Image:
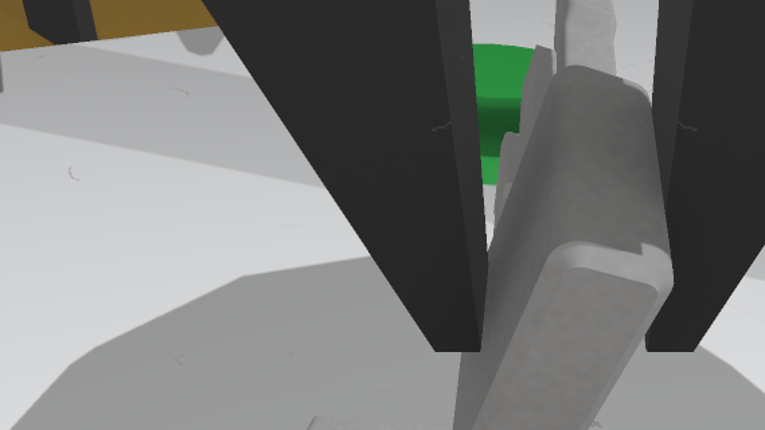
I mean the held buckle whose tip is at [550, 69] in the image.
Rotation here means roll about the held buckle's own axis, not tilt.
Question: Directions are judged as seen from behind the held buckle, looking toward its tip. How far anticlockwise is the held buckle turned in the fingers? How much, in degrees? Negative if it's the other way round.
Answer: -19
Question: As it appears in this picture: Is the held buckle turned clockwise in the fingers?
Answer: Yes
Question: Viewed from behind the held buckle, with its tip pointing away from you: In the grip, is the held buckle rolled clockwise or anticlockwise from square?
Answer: Clockwise
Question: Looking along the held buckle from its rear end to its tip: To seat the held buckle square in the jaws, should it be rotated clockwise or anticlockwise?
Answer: Anticlockwise
